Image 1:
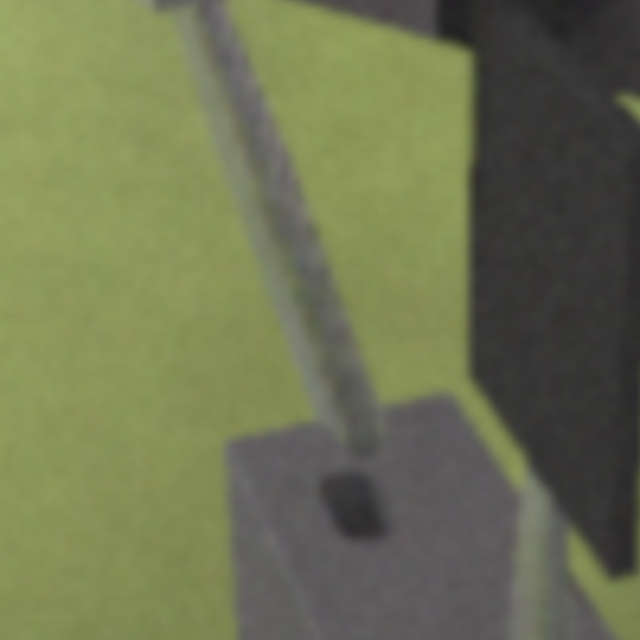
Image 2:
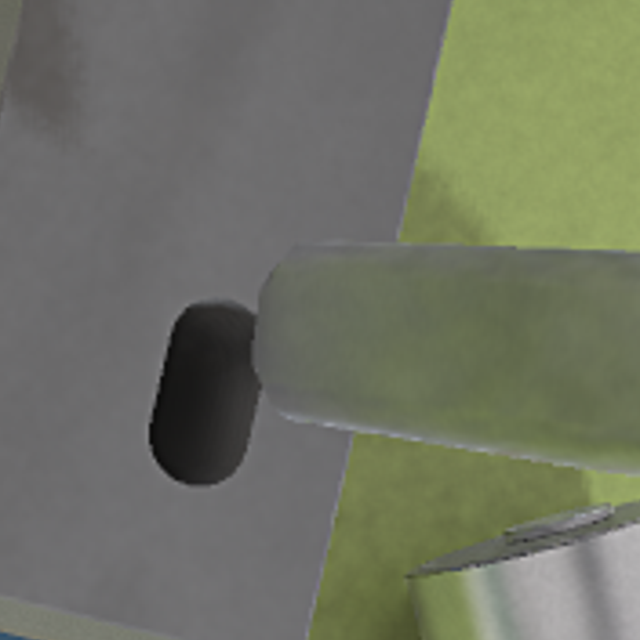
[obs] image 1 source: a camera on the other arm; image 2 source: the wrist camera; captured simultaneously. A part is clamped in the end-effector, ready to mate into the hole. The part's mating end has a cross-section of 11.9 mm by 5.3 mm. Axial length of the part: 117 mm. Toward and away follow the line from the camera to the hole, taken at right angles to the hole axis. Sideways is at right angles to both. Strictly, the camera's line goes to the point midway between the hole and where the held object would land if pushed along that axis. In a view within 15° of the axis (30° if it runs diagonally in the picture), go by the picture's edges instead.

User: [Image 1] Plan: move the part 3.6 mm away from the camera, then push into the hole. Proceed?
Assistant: No. Tilt the part's rear end 16° right, pivoting on its leading end. Twist it 9° clockwise, as seen from its rear end. Then make that move, and guide it straight in.
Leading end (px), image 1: (359, 443)
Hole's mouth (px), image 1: (357, 504)
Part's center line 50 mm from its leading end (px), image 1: (218, 61)
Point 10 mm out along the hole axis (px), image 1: (355, 436)
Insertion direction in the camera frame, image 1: [0.02, 0.89, 0.46]
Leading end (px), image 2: (276, 328)
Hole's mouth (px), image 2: (209, 392)
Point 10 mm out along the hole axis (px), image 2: (247, 377)
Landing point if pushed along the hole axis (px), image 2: (229, 347)
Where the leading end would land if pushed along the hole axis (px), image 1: (361, 524)
